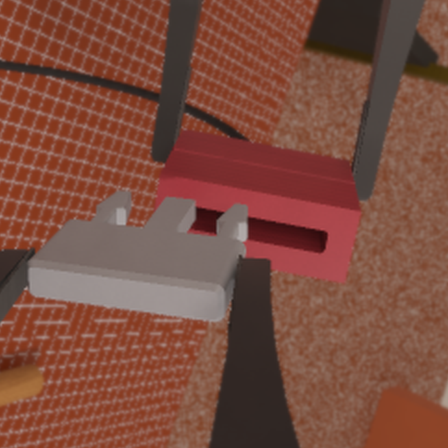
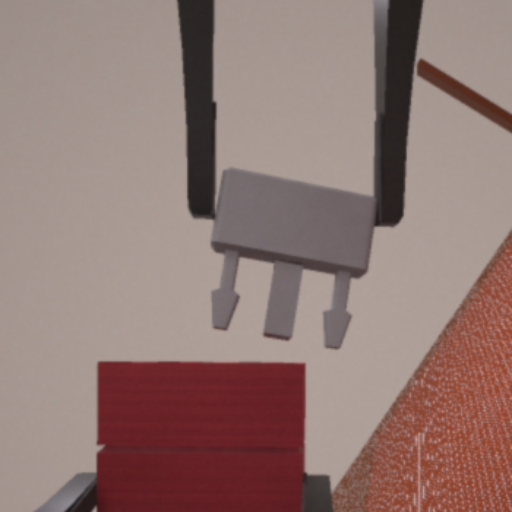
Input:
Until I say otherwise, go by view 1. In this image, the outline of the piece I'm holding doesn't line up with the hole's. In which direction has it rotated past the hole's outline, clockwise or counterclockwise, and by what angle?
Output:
Counterclockwise, 8°.
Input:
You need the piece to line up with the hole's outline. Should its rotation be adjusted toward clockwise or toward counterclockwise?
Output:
It should be adjusted toward clockwise.
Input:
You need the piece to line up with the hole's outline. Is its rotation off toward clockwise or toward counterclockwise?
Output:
It's off toward counterclockwise.
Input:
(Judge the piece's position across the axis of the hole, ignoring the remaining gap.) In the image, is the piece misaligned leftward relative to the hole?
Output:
Yes
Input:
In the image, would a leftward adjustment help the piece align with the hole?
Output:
No
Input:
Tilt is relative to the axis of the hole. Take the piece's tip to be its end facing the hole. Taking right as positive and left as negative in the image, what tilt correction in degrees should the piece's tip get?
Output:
-8°
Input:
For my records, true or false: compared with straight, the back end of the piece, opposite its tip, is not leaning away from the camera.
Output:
False
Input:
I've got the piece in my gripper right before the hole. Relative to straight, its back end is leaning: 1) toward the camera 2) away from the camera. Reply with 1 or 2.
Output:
2
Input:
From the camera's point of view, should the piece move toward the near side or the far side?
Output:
Toward the far side.
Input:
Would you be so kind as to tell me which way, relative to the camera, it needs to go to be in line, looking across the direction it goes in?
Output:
Away from the camera
